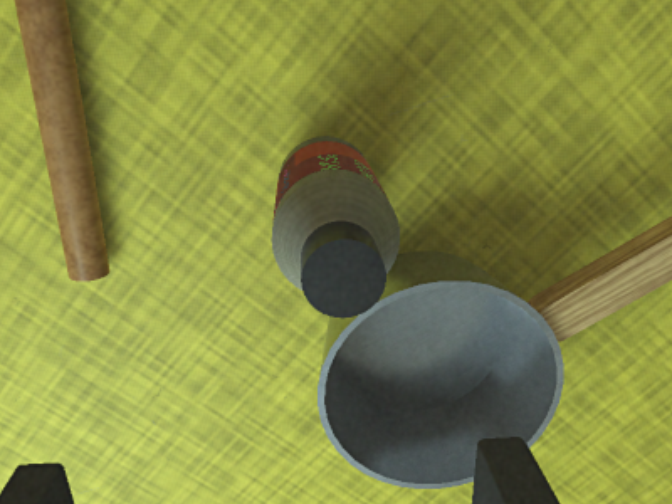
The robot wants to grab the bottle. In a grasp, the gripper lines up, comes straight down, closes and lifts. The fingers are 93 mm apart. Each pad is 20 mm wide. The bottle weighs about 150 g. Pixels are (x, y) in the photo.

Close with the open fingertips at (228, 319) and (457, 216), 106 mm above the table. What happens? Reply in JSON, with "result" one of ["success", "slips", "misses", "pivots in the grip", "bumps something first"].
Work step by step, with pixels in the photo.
Way in: clear.
The fingers overlap it by 24 mm from their tips.
Width at the pads: 30 mm
Once gripped, the pads press on it about 30° from head-on.
Weight: about 150 g
Center of mass: (330, 214), 5 mm horizontally from the middle of where it's gripped
The pads can hold that.
Answer: {"result": "success"}
